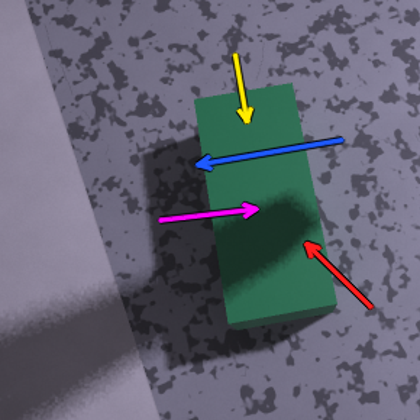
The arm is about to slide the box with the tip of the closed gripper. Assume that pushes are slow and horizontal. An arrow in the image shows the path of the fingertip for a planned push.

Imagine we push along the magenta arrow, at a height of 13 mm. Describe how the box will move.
It slides along with almost no turn.
